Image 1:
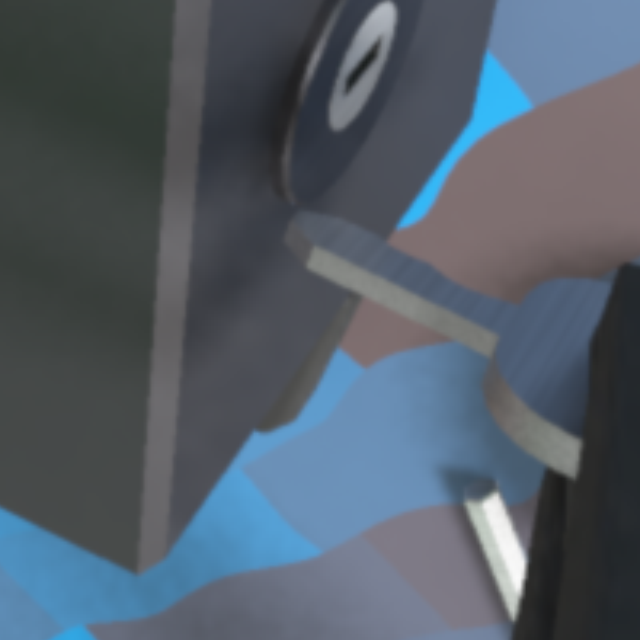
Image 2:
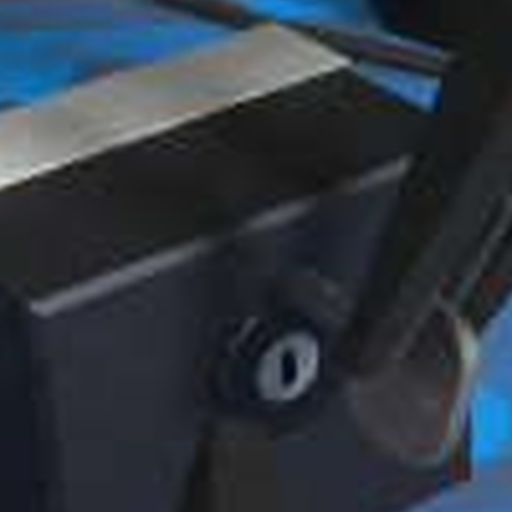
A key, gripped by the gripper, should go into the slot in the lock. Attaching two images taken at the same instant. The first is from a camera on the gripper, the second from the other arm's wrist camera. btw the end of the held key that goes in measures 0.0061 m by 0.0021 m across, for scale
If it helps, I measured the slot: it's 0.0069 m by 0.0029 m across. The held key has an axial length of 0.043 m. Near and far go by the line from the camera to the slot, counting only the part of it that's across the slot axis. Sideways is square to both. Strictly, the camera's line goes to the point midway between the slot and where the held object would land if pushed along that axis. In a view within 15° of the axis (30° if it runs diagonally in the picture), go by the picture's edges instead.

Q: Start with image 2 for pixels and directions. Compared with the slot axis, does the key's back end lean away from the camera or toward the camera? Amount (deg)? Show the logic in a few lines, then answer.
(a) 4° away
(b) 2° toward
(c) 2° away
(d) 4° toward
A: Tip at [291, 278]
30 mm back along its center line: [405, 368]
If it were straight, that would be at [415, 361]
The difference has a component of 4.4 px toward the camera
At about 4.57 px/mm, that's 4.4 / 4.57 = 1.0 mm
Its back end leans asin(1.0 / 30) = 2° that way, so its tip points away from the camera
Final answer: b
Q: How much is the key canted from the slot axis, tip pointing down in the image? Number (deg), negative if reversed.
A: -3
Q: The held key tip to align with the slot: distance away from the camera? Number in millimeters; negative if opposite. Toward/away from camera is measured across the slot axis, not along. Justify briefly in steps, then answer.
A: Image 2: tip at [291, 278], slot at [288, 367]
Image 1: tip at [291, 225], slot at [362, 65]
Let g be the gap along the axis, d the offset away from image 2's camera, and s the offset downward in image 2
s ≈ -11.8 mm
In image 2 it looks -7.7 mm out along the axis: 0.73 g + 0.68 d + 0.02 s = -7.7
In image 1 it looks 13.8 mm across the axis (down is positive): -1.0 d + 0.06 s = 13.8
Solving: g = 3.3 mm, d = -14.5 mm
Final answer: 14.5
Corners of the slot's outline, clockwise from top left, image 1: [382, 31], [378, 55], [342, 100], [346, 76]
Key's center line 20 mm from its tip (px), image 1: [517, 334]
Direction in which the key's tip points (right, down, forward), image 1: [-0.90, -0.41, 0.13]
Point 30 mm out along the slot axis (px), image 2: [407, 454]
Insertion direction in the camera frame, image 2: [-0.54, -0.35, 0.77]
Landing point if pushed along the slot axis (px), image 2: [278, 270]
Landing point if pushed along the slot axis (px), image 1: [254, 208]
